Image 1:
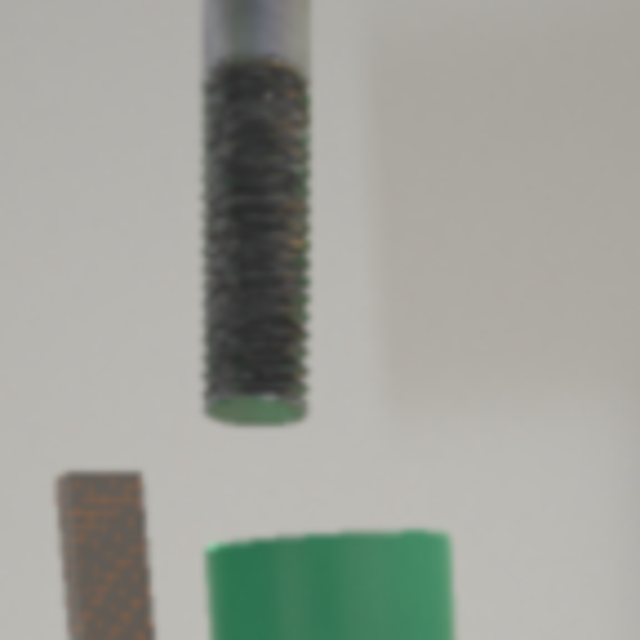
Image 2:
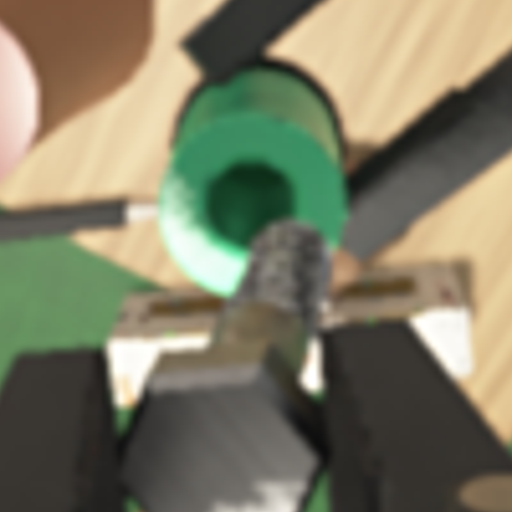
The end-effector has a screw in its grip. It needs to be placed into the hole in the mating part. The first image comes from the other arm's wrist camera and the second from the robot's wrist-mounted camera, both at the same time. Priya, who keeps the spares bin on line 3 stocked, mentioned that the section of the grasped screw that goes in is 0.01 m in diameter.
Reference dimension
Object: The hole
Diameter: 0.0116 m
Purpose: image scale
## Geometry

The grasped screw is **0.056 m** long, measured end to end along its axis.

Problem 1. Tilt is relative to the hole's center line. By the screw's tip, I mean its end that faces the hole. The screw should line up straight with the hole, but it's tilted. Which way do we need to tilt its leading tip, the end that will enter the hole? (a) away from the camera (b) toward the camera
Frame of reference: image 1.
a
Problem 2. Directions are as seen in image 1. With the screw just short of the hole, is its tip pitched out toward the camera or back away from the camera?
Out toward the camera
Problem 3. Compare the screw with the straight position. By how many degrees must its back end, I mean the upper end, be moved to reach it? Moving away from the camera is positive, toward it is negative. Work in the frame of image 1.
-4.9°
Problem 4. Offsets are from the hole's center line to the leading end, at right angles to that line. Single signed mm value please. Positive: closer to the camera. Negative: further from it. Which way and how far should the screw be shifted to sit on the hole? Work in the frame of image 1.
-2
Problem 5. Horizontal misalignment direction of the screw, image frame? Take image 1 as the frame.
left
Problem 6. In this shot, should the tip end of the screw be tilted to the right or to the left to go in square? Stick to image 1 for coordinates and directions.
It should be tilted to the right.
